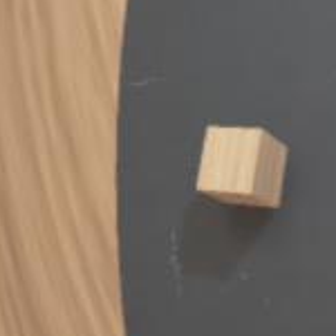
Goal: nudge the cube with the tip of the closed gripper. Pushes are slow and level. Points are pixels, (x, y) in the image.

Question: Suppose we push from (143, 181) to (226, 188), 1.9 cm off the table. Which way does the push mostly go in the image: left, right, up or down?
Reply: right

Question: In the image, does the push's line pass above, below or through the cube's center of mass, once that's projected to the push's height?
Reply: Below it

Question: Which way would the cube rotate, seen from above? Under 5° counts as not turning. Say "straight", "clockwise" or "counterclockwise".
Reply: counterclockwise
